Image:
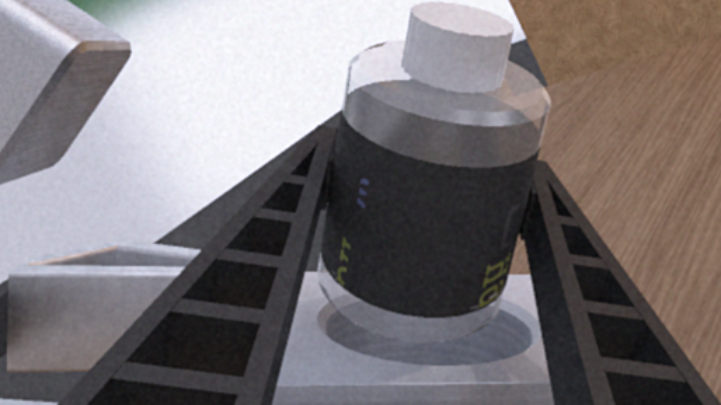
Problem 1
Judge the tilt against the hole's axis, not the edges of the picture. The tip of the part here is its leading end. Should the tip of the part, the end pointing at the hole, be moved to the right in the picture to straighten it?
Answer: Yes
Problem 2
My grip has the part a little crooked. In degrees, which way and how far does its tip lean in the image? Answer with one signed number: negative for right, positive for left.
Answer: 6.8°
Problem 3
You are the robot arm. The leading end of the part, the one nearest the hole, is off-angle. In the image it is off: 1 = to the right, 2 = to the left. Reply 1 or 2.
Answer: 2
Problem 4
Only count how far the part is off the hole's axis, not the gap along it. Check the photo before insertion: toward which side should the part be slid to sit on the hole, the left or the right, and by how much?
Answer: The right, 5.3 mm
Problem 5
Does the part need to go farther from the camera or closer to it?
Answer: Farther from the camera, by 4.5 mm.
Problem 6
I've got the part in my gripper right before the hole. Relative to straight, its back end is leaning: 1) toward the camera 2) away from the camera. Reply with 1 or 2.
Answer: 1
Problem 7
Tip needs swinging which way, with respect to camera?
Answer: Toward the camera.
